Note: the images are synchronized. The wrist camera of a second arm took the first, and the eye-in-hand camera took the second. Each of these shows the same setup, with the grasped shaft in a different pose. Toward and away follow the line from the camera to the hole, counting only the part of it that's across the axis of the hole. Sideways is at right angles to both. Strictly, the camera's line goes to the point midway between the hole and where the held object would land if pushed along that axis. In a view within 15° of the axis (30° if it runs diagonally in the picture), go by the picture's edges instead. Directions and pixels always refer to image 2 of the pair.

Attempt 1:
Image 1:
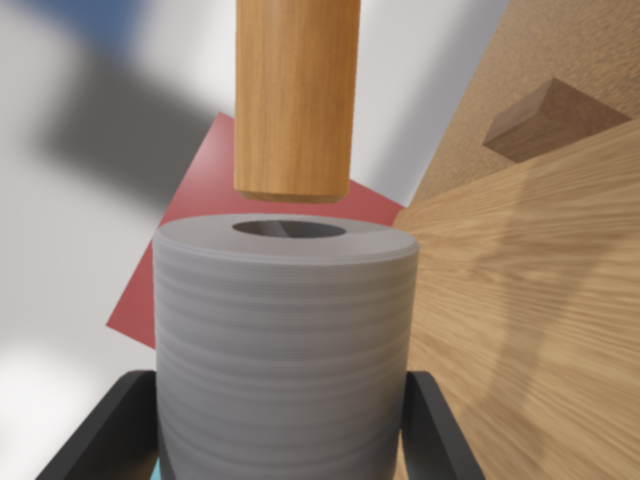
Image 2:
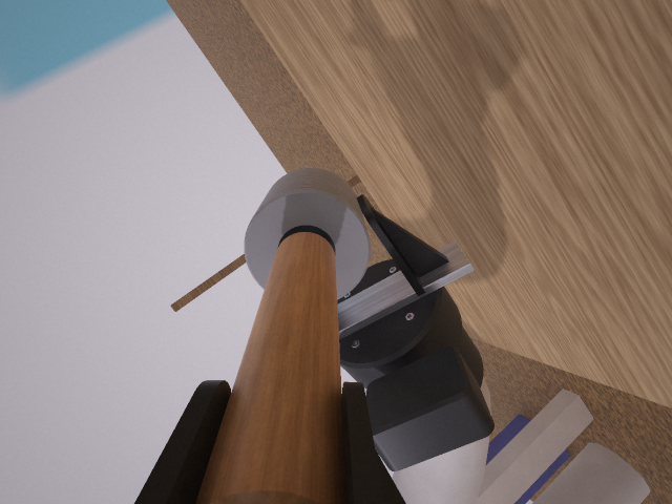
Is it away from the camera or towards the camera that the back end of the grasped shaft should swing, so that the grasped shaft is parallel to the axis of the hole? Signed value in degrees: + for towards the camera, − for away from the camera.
0
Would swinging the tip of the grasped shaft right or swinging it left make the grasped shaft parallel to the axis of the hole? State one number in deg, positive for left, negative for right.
0
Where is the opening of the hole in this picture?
(306, 252)
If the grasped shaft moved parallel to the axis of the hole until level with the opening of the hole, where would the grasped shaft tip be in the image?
(306, 252)
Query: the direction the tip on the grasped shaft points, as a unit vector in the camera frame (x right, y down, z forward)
[-0.01, -0.39, 0.92]

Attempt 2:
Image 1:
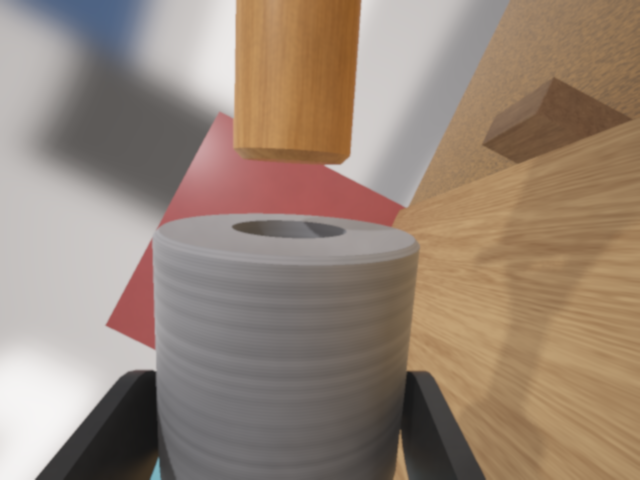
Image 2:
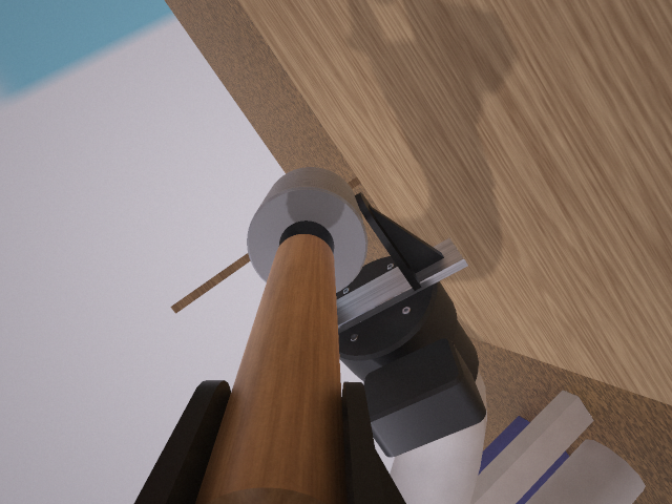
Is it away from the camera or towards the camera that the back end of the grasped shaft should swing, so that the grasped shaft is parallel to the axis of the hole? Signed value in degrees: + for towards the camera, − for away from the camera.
0
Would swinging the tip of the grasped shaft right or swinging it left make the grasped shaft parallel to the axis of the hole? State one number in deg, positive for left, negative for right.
0
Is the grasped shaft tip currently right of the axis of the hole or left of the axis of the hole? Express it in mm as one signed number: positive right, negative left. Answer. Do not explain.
0.0
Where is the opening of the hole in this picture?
(306, 247)
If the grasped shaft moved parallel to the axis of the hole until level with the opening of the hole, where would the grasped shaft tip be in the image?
(306, 247)
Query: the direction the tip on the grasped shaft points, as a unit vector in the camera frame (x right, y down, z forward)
[-0.02, -0.38, 0.93]

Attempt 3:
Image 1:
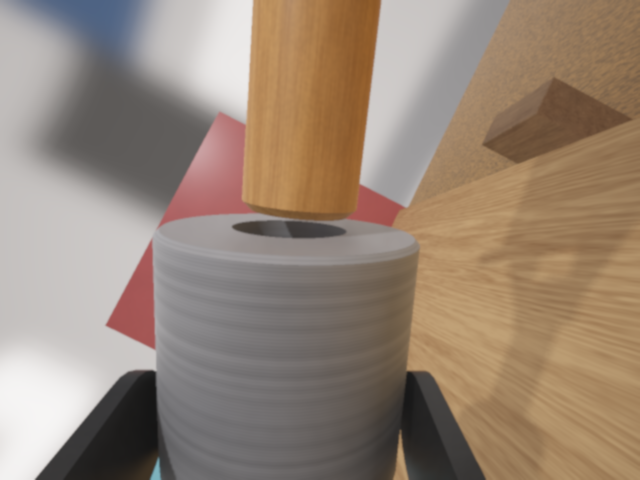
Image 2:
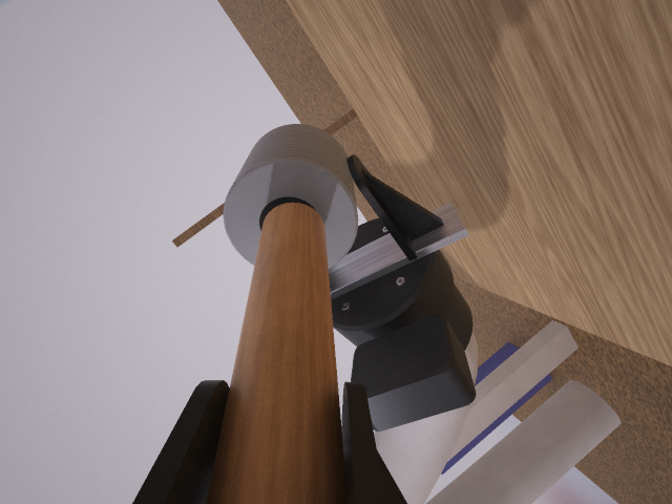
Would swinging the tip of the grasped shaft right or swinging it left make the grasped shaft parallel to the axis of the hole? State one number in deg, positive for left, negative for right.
-3
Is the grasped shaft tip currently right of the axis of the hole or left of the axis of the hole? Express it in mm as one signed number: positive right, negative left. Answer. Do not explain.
1.7
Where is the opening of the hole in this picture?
(290, 224)
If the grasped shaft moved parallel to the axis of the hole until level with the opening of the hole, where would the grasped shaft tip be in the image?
(294, 223)
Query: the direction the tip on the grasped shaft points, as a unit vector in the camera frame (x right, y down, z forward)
[-0.06, -0.55, 0.84]

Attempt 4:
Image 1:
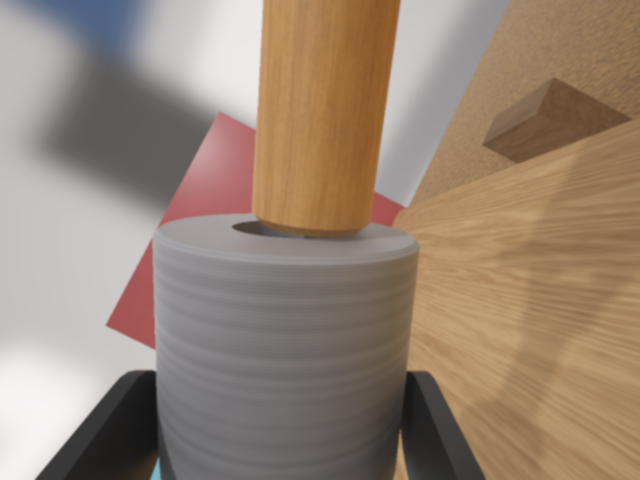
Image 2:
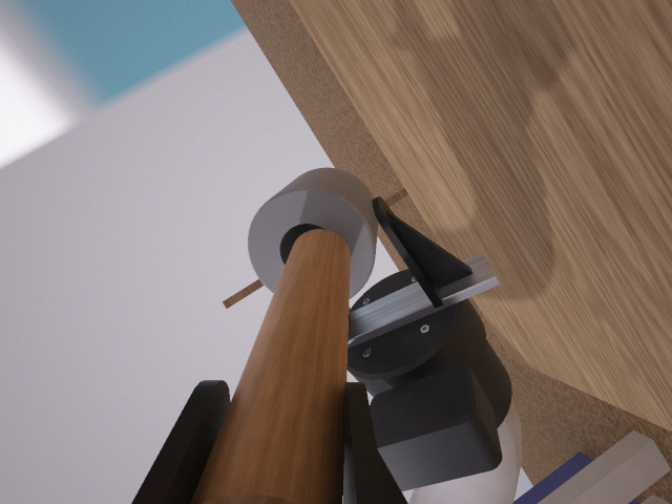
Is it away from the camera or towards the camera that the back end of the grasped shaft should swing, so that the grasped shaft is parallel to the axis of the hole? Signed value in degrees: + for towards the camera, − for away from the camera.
0
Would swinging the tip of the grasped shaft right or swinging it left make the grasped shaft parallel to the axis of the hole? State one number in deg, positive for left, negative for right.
-5
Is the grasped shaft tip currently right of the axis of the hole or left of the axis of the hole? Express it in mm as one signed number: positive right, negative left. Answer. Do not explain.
4.9
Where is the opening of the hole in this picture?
(308, 252)
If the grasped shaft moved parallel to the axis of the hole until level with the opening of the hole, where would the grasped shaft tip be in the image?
(321, 253)
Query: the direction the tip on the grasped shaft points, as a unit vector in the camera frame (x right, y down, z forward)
[0.06, -0.41, 0.91]

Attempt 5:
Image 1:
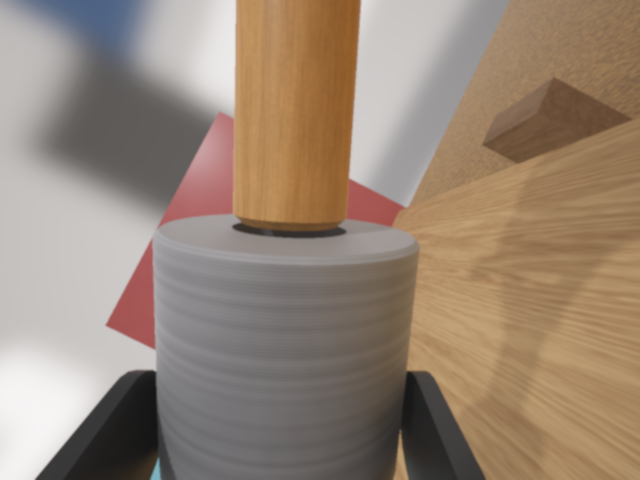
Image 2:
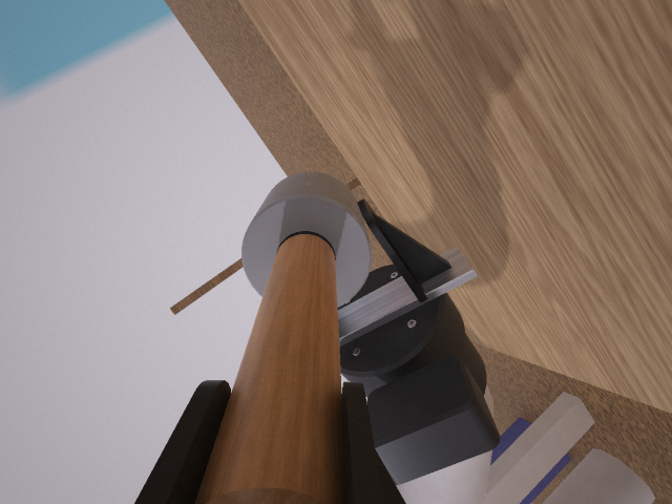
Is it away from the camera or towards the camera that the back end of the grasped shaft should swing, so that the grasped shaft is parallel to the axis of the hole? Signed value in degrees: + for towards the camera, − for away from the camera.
0
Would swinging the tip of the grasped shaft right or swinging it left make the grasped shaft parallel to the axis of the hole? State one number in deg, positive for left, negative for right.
0
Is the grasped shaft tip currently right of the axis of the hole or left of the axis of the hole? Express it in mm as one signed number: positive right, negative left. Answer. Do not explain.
0.0
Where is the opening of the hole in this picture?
(306, 259)
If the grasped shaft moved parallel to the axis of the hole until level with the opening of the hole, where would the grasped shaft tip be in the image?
(306, 259)
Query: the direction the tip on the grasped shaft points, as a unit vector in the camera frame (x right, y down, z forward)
[-0.01, -0.38, 0.93]

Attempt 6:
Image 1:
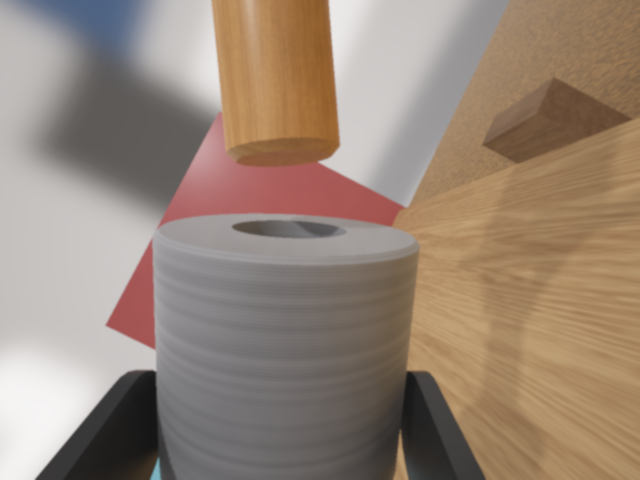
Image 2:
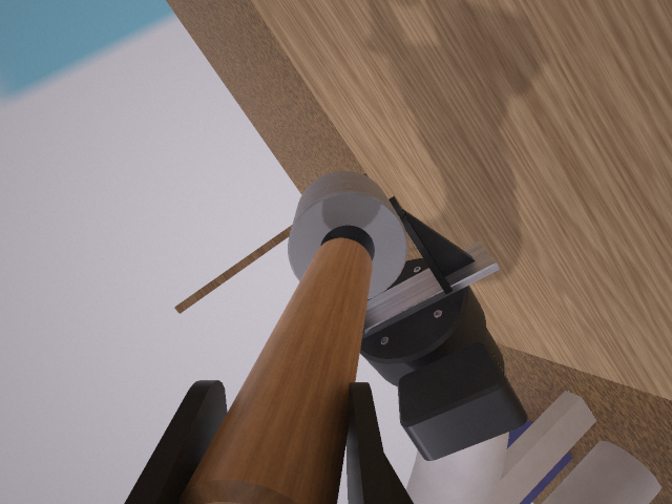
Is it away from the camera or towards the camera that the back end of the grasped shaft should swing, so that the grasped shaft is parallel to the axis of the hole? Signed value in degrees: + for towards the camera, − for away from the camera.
-2
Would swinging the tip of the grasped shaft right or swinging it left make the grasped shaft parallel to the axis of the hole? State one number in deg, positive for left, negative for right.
10
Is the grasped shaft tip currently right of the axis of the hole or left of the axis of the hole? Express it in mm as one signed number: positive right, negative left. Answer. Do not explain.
-2.3
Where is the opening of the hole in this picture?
(347, 251)
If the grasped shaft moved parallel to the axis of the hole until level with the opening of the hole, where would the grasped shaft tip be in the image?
(341, 250)
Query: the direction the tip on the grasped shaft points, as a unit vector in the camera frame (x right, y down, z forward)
[0.16, -0.36, 0.92]
